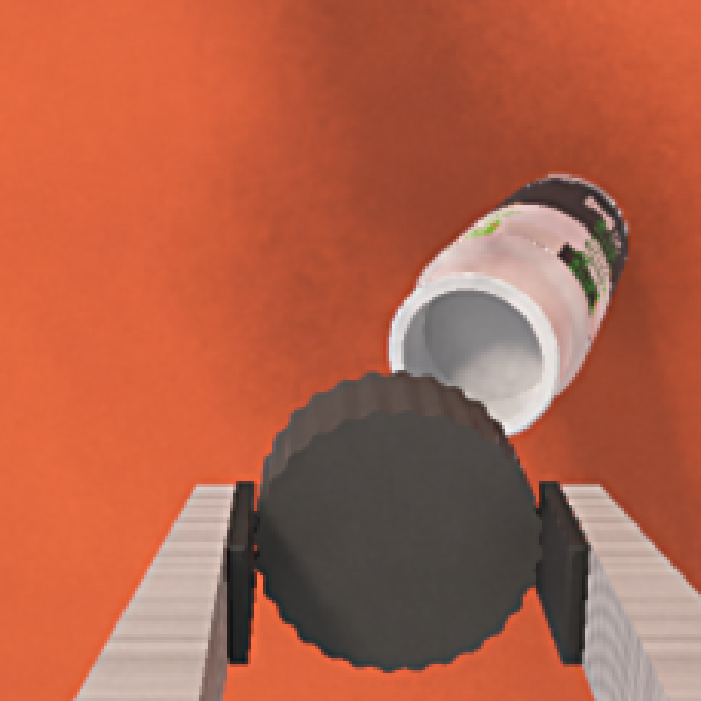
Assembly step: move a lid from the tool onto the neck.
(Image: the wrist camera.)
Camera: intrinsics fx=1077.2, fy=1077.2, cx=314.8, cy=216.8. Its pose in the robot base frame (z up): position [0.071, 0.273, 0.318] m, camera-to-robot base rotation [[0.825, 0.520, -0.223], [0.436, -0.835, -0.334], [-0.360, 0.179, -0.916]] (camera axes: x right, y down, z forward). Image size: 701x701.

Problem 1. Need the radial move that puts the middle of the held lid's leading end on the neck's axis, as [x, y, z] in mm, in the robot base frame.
[-2.0, 4.4, 0.0]

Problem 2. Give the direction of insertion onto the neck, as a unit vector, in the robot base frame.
[0.00, 0.00, -1.00]

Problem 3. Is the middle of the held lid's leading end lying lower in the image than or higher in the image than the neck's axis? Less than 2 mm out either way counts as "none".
Lower

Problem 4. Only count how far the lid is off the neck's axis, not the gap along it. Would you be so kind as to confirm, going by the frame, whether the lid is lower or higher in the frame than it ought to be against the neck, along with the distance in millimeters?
Lower, 5 mm

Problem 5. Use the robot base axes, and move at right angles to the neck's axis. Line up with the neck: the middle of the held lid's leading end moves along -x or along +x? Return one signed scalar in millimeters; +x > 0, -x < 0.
-2

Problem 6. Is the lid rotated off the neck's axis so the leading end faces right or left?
Left

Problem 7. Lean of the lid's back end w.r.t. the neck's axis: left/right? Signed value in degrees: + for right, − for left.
+21

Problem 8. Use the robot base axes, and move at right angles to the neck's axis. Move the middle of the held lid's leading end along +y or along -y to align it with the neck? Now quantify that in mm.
+y, 4 mm
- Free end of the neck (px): (471, 358)
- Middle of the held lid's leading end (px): (390, 495)
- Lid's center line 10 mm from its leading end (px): (396, 533)
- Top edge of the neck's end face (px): (473, 277)
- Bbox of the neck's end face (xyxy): [391, 277, 555, 438]
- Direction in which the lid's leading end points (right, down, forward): [0.00, -0.22, 0.98]
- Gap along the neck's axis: 44 mm
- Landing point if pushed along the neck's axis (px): (468, 386)
